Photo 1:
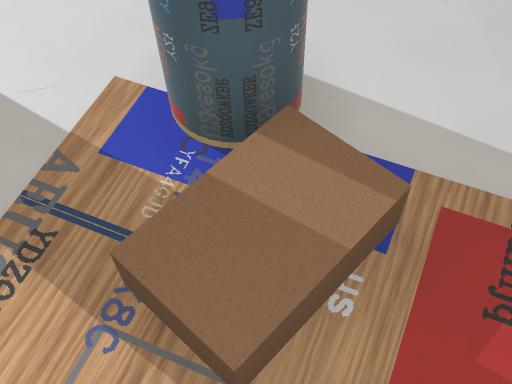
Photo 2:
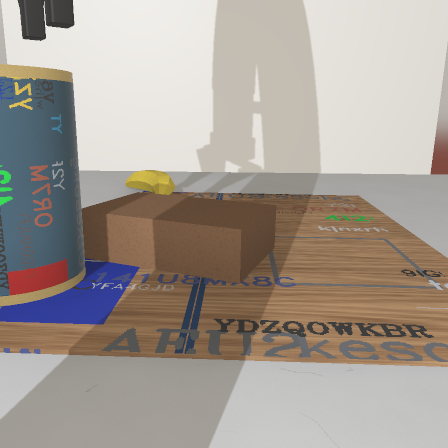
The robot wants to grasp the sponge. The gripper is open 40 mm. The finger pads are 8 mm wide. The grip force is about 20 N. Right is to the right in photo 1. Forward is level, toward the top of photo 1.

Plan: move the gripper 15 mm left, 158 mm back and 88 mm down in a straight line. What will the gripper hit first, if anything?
Nothing
